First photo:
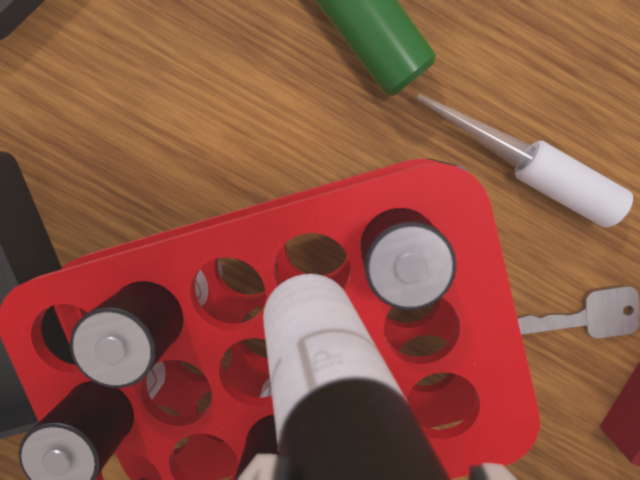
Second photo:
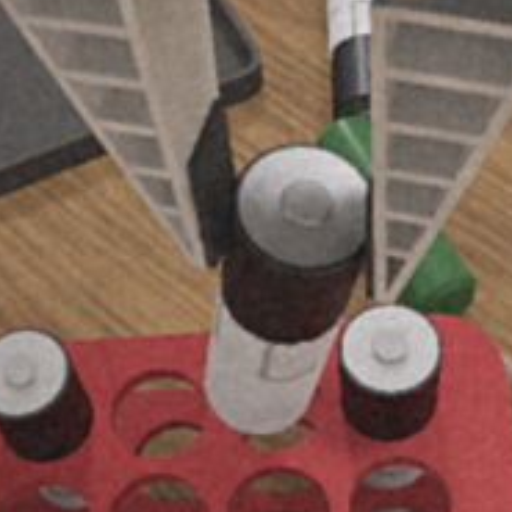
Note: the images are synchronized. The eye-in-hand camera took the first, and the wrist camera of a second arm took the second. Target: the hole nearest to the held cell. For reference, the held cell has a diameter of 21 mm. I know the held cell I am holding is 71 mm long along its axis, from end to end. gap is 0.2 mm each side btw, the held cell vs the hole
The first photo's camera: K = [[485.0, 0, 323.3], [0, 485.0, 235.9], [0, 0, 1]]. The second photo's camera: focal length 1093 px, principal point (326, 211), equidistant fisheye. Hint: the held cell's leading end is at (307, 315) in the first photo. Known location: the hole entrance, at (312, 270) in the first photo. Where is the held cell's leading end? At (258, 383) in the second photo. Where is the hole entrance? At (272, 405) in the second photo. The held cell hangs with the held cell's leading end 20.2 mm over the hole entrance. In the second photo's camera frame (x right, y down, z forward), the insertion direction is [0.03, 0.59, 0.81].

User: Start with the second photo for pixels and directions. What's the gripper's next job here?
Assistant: Tilt the held cell's tail end 9 degrees left and 8 degrees to the far side, pivoting on its tip. Shift the held cell 2 mm right and 5 mm to the far side. Then guide it straight in.
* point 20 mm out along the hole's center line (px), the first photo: (307, 293)
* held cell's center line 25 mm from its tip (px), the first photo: (325, 369)
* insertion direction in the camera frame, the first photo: [0.03, -0.20, 0.98]
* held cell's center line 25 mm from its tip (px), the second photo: (271, 333)
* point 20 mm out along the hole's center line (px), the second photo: (265, 360)
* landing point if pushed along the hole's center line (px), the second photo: (266, 427)
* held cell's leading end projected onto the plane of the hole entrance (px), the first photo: (312, 289)
